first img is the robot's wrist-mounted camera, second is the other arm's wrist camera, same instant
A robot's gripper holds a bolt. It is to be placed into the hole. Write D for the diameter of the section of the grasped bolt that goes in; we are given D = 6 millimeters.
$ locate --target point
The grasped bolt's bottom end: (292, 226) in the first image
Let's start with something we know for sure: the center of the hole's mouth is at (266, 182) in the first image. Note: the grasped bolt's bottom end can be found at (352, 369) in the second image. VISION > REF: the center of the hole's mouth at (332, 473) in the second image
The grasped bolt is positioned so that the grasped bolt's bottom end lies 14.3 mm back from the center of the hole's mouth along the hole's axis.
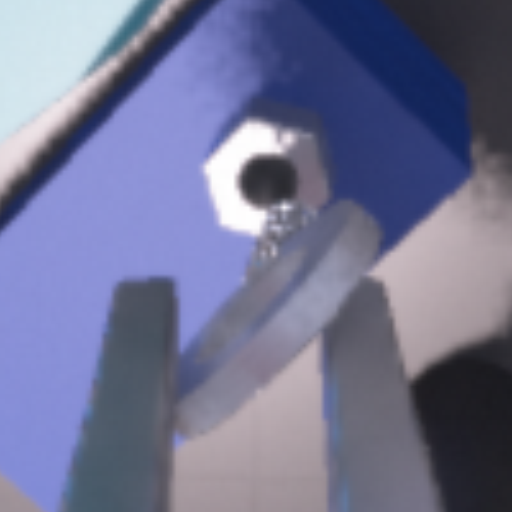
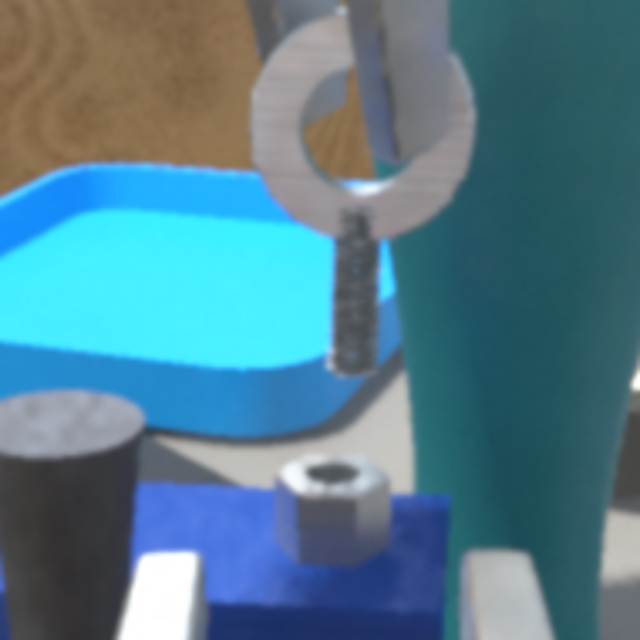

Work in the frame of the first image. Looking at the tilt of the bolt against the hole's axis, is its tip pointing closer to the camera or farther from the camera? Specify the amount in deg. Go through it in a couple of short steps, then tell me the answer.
If it were straight, the bolt would be seen about 19° from end-on
It's seen about 17° from end-on
Its rear end leans 19 - 17 = 2° closer to the camera, so its tip points farther from the camera
So: Farther, 2°

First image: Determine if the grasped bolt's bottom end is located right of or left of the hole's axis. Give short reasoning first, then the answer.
Tip at (292, 226), hole at (266, 182)
Gap along the axis ≈ 14.3 mm
Pushed straight in, it lands at (302, 184)
Its miss has a component of 35.0 px right
Scale that way ≈ 9.29 px/mm
Offset = 35.0 / 9.29 = 3.8 mm
So: Right
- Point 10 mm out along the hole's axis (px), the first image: (257, 210)
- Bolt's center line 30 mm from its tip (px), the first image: (262, 329)
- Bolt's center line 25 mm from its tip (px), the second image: (361, 149)
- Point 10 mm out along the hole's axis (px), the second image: (333, 395)
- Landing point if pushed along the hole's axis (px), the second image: (351, 483)
